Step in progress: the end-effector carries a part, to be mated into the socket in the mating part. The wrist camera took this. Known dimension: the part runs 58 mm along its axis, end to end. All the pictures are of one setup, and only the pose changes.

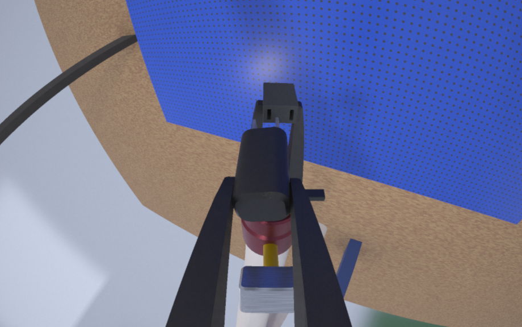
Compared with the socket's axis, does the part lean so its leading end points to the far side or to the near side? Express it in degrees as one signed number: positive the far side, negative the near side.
-2
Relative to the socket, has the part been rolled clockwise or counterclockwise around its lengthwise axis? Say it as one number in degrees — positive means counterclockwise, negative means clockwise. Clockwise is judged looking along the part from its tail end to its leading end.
9
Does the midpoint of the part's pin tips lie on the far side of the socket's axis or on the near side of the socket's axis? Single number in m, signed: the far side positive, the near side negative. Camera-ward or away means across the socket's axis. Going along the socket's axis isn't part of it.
0.0028
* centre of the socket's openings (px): (280, 114)
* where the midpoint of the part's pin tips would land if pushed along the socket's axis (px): (266, 119)
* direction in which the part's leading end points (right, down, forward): [0.04, -0.70, 0.71]

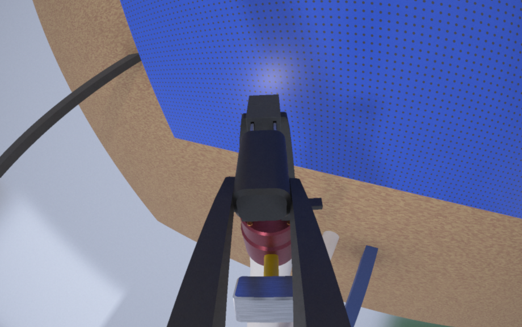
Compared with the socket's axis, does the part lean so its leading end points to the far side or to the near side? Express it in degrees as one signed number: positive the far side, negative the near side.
0
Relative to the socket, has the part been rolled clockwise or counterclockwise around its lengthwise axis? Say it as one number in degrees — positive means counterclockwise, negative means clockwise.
0
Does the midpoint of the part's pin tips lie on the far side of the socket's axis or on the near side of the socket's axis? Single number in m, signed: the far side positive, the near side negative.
0.0002
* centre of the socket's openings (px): (263, 126)
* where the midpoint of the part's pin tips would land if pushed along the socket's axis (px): (263, 126)
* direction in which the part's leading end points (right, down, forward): [0.01, -0.64, 0.77]

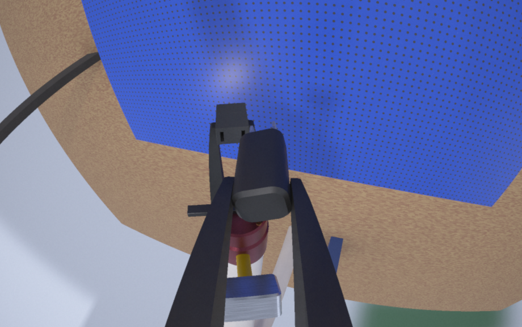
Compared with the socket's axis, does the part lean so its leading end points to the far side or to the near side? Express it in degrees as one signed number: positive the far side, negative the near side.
2
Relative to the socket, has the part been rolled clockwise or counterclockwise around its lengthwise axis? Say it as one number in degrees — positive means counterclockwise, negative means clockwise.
15
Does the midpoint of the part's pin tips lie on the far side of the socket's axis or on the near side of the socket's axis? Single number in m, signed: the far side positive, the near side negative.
-0.0054
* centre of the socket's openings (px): (232, 136)
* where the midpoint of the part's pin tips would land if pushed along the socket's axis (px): (262, 123)
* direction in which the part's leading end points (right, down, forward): [0.01, -0.64, 0.77]

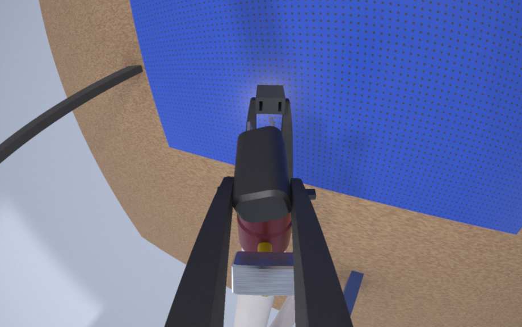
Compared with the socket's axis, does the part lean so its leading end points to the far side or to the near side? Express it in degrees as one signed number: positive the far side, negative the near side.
-10
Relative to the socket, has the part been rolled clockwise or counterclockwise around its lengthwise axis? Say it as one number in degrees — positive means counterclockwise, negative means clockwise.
17
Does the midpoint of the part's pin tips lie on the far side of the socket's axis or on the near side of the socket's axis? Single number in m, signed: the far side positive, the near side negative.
-0.0012
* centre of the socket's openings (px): (270, 106)
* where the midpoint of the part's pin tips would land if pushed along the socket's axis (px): (262, 104)
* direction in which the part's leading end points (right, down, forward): [-0.02, -0.69, 0.72]

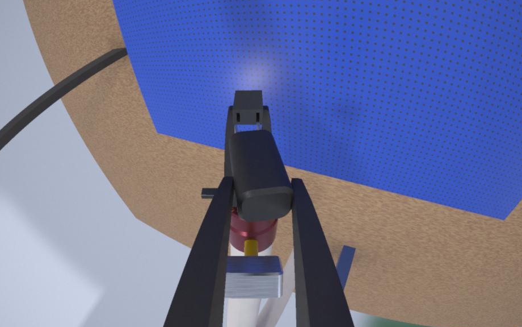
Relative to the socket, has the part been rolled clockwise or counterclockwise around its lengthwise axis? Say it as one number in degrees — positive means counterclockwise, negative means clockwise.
0
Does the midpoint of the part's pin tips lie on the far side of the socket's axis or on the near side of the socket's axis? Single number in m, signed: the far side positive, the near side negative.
-0.0053
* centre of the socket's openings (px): (248, 117)
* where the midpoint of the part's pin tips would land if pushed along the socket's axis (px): (247, 110)
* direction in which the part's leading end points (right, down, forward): [-0.19, -0.63, 0.75]
